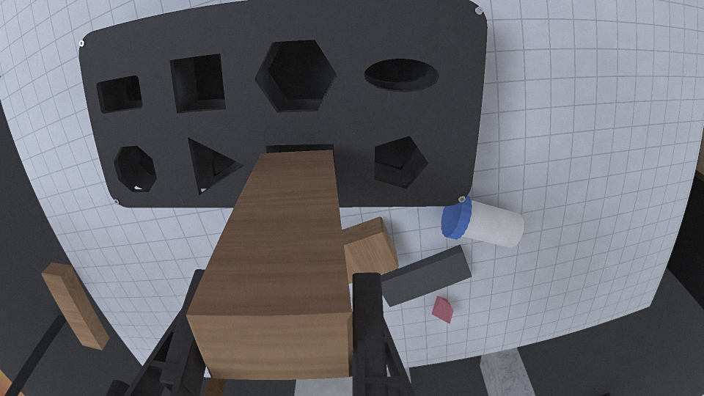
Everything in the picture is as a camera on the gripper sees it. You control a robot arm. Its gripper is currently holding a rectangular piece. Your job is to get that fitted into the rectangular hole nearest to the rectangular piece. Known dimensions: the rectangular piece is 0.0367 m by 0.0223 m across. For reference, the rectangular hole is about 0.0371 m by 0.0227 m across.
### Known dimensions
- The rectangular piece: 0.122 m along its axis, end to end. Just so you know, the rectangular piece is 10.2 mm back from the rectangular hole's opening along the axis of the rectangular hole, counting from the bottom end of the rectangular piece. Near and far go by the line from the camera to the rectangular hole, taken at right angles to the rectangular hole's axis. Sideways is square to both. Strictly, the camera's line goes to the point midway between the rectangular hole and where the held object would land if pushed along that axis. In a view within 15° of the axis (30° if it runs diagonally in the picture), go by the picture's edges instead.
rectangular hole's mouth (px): (300, 164)
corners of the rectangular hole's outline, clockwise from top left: (265, 145), (333, 144), (334, 182), (270, 183)
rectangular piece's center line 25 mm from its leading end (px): (295, 189)
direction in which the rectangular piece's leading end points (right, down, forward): [-0.08, -0.41, 0.91]
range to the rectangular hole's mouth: 19.8 cm
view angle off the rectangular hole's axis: 24°
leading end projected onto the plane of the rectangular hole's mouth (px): (300, 163)
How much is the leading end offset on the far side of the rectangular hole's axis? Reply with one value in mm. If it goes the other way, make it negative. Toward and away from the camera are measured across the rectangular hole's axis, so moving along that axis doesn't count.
-0.2
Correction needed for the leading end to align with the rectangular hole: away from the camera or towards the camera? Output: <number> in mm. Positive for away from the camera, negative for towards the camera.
+0.2
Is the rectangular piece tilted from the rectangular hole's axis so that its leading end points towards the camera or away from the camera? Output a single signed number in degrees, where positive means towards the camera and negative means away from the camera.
-5
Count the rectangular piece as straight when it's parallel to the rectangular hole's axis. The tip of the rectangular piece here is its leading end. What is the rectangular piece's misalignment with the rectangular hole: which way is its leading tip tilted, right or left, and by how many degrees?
Left, 3 degrees
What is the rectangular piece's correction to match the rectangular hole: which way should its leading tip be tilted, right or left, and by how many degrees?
Right, 3 degrees
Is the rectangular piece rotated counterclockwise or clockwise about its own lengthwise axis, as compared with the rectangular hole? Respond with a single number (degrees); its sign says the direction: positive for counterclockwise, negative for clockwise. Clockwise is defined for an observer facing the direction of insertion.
0
